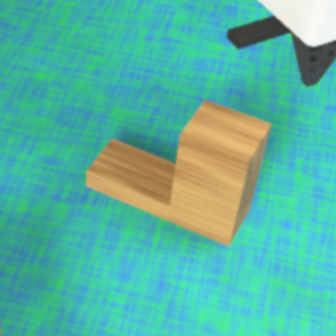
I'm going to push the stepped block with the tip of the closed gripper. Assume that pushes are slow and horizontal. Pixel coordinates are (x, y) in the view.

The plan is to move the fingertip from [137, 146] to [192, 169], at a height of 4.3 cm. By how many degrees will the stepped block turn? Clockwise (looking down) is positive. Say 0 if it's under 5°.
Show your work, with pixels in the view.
In the view, it goes mostly right.
The center of mass is at [200, 175]. Projected to the push's height, it's at [203, 154].
The push's line passes below the center of mass.
Pushing right, below the center of mass, turns it counterclockwise.
Answer: -13
